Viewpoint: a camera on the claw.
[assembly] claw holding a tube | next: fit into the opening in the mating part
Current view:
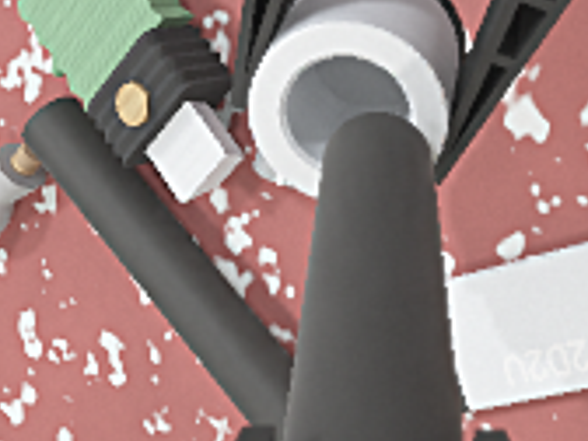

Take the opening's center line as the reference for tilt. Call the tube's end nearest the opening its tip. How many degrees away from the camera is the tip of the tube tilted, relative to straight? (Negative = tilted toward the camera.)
9°

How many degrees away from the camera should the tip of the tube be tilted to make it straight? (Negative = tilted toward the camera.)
-9°

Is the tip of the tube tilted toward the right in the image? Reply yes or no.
no

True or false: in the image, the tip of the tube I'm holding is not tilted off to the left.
False

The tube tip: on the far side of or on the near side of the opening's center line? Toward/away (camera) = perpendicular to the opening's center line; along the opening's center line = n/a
Far side

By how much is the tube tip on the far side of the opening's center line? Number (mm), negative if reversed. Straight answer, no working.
5
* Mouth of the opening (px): (347, 116)
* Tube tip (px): (377, 164)
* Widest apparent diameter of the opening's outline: 127 px
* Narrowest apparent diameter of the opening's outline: 113 px
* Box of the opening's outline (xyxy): [284, 58, 410, 173]
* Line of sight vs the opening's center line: 26°
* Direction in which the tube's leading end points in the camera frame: [0.00, -0.26, 0.97]
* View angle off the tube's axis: 19°
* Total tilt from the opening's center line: 10°
